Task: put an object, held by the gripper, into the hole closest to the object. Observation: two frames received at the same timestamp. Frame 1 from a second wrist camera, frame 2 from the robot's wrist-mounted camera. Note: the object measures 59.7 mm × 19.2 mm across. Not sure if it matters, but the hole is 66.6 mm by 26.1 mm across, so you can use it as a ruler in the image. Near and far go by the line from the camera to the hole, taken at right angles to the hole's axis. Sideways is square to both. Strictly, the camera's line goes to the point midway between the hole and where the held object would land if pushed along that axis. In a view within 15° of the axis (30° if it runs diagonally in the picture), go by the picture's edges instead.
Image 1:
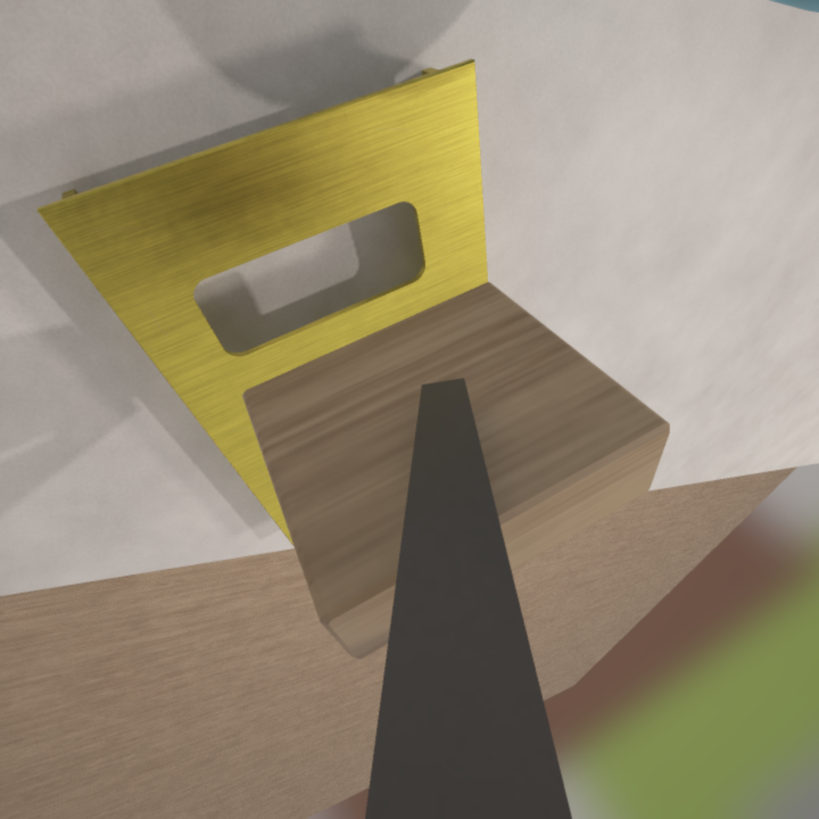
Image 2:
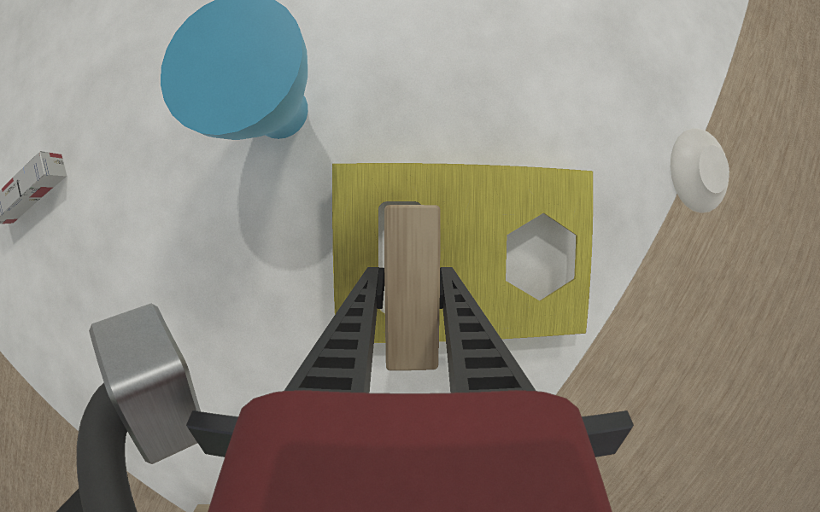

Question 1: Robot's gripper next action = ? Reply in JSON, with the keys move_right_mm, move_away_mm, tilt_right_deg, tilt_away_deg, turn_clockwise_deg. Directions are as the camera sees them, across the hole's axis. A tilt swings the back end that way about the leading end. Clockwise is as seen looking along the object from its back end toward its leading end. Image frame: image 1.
{"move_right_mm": 0.2, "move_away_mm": 0.1, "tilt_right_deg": 0, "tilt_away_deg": 0, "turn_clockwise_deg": 0}
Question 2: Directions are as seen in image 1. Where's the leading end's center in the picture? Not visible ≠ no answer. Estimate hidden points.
[380, 364]
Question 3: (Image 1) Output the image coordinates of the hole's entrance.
[320, 281]
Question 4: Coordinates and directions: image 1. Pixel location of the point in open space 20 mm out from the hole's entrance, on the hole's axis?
[344, 313]
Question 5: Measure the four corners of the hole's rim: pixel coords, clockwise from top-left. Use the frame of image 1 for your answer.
[185, 286], [414, 196], [427, 276], [231, 362]
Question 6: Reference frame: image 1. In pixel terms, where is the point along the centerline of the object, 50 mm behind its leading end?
[506, 536]
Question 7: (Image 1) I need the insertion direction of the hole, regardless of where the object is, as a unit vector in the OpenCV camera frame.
[-0.44, -0.61, 0.66]
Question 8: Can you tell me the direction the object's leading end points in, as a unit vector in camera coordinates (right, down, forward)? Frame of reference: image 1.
[-0.44, -0.61, 0.66]
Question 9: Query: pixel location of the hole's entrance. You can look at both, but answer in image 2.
[400, 258]
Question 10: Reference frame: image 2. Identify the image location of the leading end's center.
[404, 269]
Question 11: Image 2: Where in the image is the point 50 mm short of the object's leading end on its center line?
[412, 290]
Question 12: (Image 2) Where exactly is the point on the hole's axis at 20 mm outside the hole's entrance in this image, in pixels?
[402, 263]
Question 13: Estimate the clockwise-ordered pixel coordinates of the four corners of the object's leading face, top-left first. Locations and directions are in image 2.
[386, 208], [423, 208], [422, 328], [387, 328]
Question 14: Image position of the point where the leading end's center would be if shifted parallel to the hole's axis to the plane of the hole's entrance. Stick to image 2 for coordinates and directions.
[400, 259]
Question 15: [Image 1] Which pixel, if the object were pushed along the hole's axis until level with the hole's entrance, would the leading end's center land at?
[320, 281]
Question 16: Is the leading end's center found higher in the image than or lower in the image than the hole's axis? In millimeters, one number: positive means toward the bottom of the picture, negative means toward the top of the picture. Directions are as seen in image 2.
0
